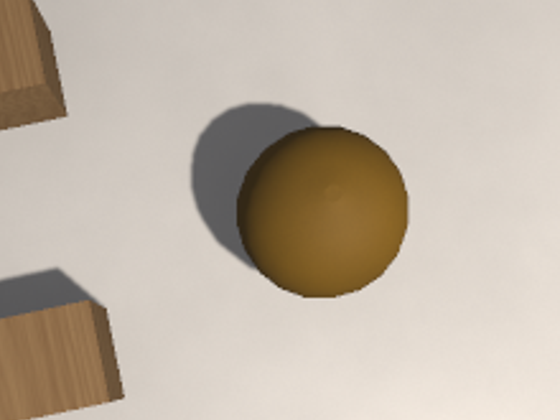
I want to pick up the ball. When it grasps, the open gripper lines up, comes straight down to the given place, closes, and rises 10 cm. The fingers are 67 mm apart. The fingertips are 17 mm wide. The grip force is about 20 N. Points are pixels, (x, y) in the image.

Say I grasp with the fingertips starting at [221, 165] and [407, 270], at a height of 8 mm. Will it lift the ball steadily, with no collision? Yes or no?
Yes
